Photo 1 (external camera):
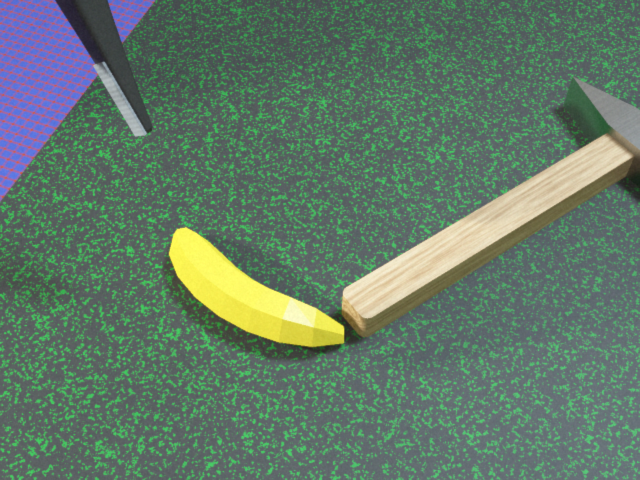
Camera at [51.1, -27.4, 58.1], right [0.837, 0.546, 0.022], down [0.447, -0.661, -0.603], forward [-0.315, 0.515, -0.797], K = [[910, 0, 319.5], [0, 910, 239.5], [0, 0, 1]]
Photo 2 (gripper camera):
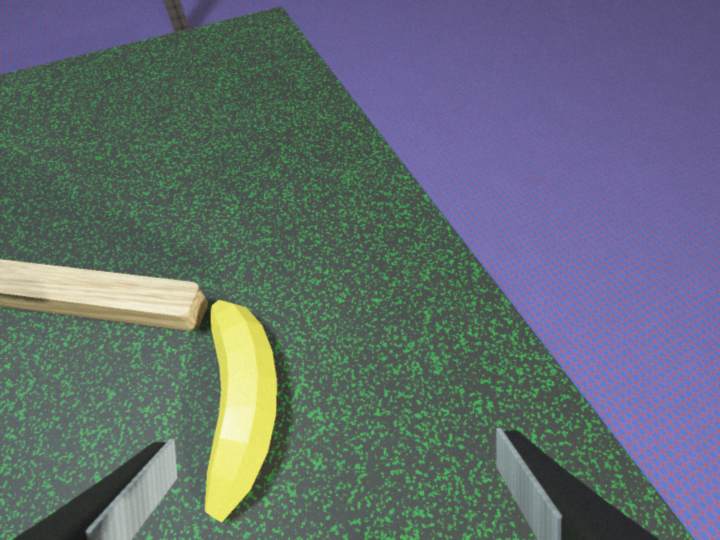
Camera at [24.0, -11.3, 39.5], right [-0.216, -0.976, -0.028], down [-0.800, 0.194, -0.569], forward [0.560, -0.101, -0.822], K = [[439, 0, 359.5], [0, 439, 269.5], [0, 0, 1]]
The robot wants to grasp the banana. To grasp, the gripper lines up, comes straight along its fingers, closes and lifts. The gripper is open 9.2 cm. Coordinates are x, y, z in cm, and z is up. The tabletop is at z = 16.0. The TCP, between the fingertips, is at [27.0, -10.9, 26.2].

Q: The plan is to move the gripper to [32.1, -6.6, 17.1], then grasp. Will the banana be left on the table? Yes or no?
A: No
